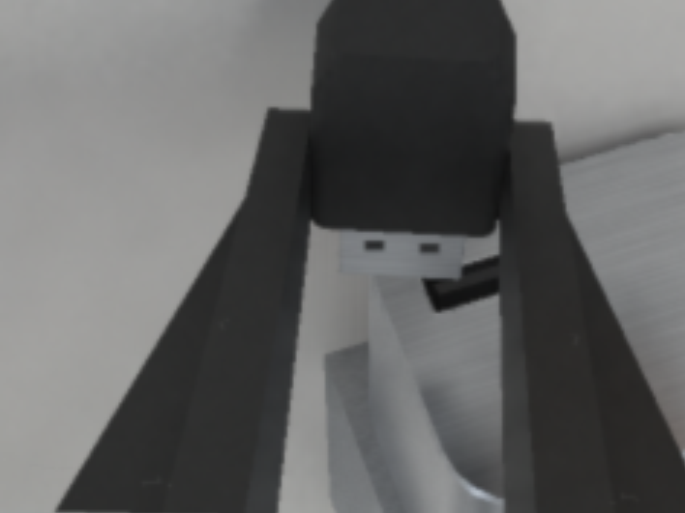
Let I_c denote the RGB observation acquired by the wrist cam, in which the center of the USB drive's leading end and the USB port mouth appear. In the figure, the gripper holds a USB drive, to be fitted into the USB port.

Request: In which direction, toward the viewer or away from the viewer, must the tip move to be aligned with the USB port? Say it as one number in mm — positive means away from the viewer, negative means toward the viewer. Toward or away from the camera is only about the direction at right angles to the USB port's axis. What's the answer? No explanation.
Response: 7.0
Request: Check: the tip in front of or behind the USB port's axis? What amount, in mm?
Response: in front, 7.0 mm
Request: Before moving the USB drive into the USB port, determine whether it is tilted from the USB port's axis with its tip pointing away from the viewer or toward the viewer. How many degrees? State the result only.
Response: away, 1°
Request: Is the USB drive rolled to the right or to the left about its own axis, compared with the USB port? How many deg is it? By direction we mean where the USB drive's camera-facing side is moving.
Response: left, 22°
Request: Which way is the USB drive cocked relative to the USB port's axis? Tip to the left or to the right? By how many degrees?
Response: left, 2°
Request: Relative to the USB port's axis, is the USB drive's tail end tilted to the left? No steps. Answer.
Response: no
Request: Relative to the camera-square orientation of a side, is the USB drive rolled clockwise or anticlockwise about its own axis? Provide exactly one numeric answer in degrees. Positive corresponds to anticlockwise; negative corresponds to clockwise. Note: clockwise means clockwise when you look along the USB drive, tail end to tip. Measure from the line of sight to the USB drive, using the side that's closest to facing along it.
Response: 1
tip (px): (400, 258)
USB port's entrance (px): (481, 279)
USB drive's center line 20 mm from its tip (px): (409, 142)
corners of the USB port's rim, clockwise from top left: (420, 277), (526, 246), (542, 281), (435, 314)
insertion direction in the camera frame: [-0.07, 0.58, 0.81]
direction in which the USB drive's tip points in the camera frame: [-0.10, 0.58, 0.81]
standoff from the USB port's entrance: 14.7 mm
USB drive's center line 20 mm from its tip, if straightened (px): (403, 140)
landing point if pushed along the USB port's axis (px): (399, 332)
